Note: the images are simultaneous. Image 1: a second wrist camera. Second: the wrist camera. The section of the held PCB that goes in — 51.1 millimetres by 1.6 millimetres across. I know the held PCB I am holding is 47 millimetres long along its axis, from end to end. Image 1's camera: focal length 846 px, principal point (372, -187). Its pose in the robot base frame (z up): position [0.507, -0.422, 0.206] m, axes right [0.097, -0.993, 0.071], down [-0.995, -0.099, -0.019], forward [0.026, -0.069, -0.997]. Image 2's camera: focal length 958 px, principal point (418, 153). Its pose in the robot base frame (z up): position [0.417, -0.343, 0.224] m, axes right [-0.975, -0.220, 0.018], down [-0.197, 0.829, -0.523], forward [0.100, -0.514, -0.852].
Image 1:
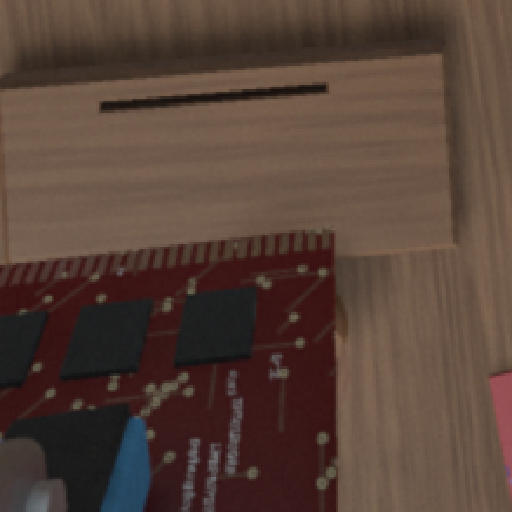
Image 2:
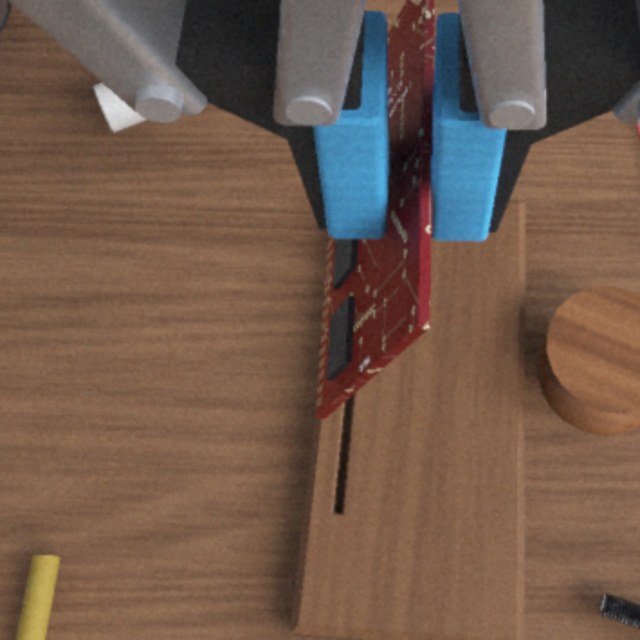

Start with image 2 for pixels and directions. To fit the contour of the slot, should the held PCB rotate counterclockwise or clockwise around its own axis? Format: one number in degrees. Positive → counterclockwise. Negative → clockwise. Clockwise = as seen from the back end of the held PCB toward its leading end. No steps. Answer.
-3

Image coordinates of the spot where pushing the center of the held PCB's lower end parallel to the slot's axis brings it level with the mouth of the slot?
(349, 395)

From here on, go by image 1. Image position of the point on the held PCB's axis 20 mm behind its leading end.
(129, 378)

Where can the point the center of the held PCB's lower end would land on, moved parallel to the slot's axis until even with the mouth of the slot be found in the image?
(215, 96)

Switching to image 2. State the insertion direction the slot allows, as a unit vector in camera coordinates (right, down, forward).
[-0.02, 0.52, 0.85]

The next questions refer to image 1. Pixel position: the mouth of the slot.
(215, 97)

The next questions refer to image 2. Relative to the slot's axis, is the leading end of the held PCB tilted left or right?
left

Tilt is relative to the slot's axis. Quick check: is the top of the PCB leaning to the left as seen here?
No.

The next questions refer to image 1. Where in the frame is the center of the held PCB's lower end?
(159, 250)

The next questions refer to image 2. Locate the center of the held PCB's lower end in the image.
(330, 262)

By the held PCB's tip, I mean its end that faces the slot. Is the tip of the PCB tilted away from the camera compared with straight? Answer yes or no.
yes

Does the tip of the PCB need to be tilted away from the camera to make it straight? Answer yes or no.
no

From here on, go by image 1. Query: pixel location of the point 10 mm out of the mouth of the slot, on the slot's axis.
(209, 111)

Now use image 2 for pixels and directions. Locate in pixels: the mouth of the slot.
(349, 395)

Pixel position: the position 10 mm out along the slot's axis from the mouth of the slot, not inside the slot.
(347, 381)

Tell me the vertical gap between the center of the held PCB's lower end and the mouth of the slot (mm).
71 mm

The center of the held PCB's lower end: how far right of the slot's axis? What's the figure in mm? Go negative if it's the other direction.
0

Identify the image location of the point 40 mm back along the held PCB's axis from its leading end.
(408, 155)
